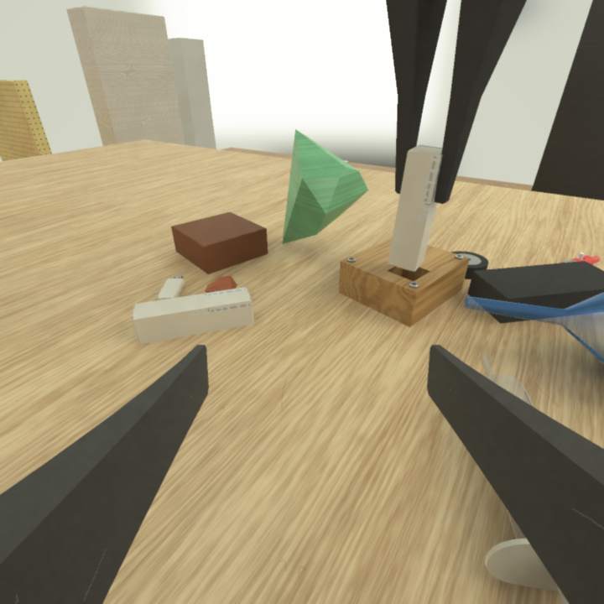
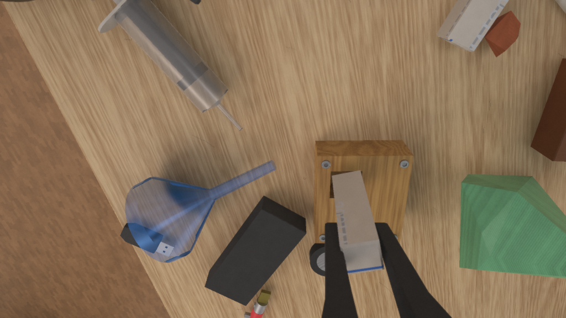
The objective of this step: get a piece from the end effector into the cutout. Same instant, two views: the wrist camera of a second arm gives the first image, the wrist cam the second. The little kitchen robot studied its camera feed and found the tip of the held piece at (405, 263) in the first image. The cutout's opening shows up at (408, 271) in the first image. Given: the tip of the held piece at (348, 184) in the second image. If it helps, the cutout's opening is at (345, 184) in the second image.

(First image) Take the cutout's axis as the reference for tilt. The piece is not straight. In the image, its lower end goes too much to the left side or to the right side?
left

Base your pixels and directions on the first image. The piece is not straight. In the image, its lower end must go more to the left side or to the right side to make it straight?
right

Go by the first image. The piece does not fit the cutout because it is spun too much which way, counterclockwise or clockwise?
counterclockwise

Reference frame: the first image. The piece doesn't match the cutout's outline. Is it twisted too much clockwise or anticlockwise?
anticlockwise

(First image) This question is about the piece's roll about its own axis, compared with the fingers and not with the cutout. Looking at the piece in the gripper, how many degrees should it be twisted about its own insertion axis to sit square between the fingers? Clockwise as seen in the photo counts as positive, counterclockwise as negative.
14°

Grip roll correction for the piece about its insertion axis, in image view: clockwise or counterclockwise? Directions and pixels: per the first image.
clockwise

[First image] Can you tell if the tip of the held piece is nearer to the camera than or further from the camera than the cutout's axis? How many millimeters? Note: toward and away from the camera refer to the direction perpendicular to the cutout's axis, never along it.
nearer, 4 mm

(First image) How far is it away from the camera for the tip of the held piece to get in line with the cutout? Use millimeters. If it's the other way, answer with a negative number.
4
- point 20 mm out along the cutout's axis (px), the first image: (413, 243)
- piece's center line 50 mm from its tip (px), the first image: (421, 186)
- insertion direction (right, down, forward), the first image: [0.00, 0.85, 0.53]
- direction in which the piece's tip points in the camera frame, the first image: [-0.03, 0.83, 0.56]
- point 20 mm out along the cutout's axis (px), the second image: (349, 201)
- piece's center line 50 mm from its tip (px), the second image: (357, 232)
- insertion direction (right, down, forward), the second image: [0.02, -0.44, 0.90]
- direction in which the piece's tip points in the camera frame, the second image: [0.07, -0.44, 0.90]
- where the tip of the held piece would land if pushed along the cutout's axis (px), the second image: (346, 179)
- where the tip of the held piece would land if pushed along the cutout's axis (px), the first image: (404, 272)
